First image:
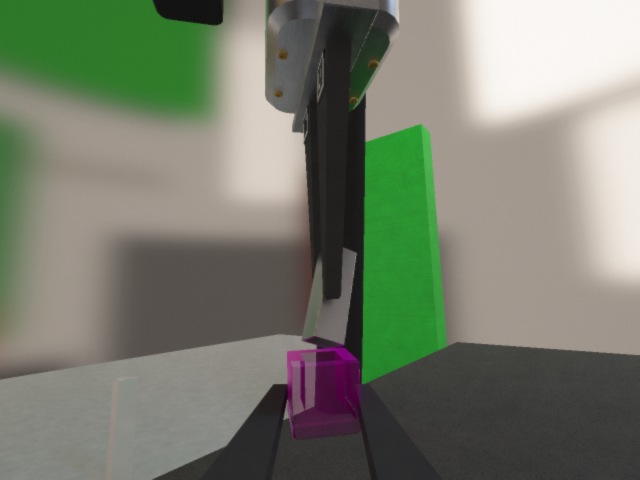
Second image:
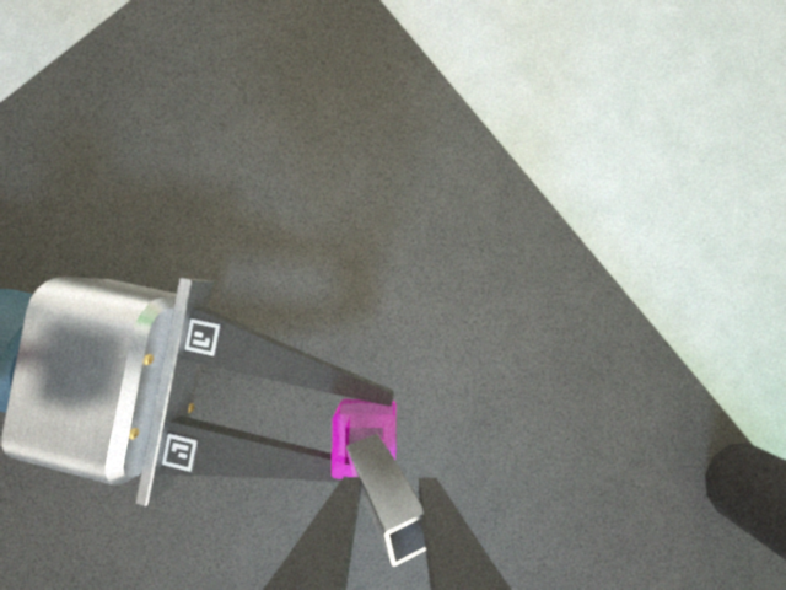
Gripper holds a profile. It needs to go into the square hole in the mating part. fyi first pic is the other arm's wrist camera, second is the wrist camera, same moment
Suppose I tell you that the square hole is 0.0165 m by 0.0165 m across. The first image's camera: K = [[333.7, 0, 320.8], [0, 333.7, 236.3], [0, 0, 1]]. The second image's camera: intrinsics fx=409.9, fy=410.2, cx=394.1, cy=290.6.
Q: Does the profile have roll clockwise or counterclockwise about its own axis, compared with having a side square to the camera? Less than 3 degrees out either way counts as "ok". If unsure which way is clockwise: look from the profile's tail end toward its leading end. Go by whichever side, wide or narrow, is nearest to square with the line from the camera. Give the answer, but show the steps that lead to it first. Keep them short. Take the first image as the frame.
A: Across its leading end, its midline runs from (307, 338) to (336, 347)
Square to the camera, that would run from (305, 339) to (338, 345)
So it's rolled about 25° counterclockwise
Answer: counterclockwise
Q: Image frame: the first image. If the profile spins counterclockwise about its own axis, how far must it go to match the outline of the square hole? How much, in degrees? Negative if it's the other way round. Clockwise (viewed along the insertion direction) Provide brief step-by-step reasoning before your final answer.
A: Across its leading end, its midline runs from (307, 338) to (336, 347)
Matched to the square hole, that would run from (306, 339) to (338, 346)
So it's rolled about 14° counterclockwise
Answer: -14
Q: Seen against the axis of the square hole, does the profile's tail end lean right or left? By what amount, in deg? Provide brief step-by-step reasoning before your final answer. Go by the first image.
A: Leading end at (322, 342)
10 mm back along its center line: (325, 320)
If it were straight, that would be at (321, 319)
The difference has a component of 4.1 px right
At about 2.2 px/mm, that's 4.1 / 2.2 = 1.9 mm
Its tail end leans asin(1.9 / 10) = 11° that way, so its leading end points left
Answer: right, 11 degrees
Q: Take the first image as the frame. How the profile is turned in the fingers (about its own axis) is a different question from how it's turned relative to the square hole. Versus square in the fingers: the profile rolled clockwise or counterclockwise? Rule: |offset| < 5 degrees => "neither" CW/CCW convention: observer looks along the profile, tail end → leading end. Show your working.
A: Across its leading end, its midline runs from (307, 338) to (336, 347)
Square in the fingers, that would run from (306, 338) to (338, 346)
So it's rolled about 11° counterclockwise
Answer: counterclockwise
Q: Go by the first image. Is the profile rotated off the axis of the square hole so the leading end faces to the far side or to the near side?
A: near side
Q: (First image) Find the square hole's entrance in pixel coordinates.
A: (320, 356)
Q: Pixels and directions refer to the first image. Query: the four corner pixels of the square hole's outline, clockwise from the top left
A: (300, 353), (335, 350), (343, 359), (304, 362)
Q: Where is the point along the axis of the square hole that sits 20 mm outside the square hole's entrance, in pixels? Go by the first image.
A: (320, 310)
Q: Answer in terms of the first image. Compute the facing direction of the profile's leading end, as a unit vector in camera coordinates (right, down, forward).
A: [-0.17, 0.85, -0.50]
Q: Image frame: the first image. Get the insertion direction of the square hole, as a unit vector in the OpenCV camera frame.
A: [0.02, 0.99, -0.10]
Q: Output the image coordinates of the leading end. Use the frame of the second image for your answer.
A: (366, 453)
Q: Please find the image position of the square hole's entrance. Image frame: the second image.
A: (363, 446)
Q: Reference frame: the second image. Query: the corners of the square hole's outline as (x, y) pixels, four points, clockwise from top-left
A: (345, 427), (383, 427), (382, 465), (344, 465)
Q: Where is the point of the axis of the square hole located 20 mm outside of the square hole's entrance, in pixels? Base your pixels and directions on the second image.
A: (360, 465)
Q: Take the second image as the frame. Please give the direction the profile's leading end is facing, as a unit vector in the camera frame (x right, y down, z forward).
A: [-0.37, -0.25, 0.89]
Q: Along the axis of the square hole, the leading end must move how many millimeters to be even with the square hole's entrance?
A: 5.5 mm
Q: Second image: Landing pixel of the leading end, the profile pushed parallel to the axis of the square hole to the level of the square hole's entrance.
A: (366, 448)
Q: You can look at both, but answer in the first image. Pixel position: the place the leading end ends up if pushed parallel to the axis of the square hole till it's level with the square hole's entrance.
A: (322, 355)
